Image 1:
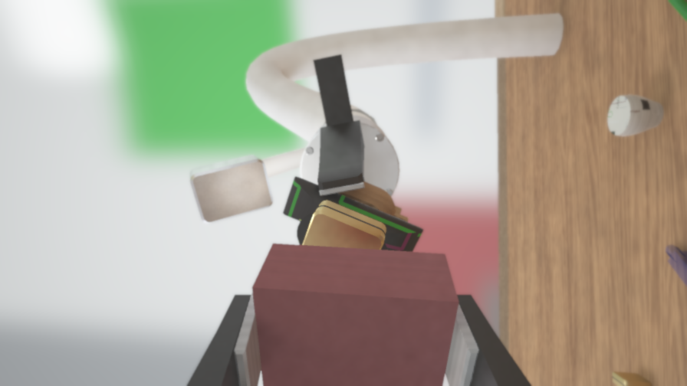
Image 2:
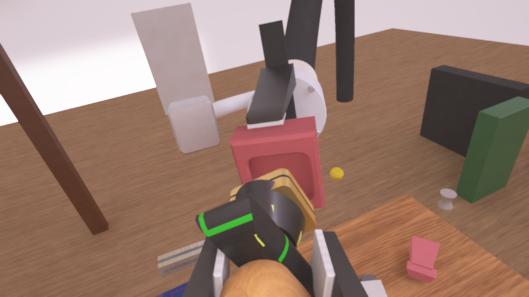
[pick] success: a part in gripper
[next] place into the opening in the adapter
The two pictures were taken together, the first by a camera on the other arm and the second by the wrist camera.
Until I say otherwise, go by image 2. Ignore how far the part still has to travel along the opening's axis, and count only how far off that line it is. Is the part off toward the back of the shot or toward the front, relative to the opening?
Toward the front

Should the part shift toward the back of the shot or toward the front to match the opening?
Toward the back

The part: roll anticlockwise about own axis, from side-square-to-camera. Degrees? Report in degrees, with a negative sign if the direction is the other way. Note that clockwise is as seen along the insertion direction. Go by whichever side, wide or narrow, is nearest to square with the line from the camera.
+29.1

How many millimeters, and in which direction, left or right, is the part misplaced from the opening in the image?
2.7 mm, left

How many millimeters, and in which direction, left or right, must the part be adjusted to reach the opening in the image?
2.7 mm, right

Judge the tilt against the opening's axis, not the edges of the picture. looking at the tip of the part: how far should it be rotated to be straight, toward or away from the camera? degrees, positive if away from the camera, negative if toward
+4.3°

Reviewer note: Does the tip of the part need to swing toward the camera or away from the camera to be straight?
The tip needs to swing 4.3° away from the camera.

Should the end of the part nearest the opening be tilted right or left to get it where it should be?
right

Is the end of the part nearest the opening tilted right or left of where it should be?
left

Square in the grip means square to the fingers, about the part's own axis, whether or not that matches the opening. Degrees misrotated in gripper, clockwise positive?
-31.6°

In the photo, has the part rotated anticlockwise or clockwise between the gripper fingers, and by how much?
It has rotated 31.6° anticlockwise between the fingers.

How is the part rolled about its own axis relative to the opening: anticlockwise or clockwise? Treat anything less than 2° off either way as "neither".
Anticlockwise

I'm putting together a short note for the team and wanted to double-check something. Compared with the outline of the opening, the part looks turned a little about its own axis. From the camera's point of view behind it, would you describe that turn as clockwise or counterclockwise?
Counterclockwise
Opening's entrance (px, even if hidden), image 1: (363, 307)
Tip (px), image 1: (337, 254)
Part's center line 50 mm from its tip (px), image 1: (360, 198)
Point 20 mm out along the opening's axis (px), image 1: (365, 262)
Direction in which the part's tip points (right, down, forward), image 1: [-0.18, 0.34, -0.92]
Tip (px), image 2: (272, 198)
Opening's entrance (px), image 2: (281, 181)
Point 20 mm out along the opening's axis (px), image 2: (277, 211)
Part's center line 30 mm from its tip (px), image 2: (272, 274)
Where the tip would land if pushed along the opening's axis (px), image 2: (277, 165)
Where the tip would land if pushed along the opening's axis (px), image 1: (328, 304)
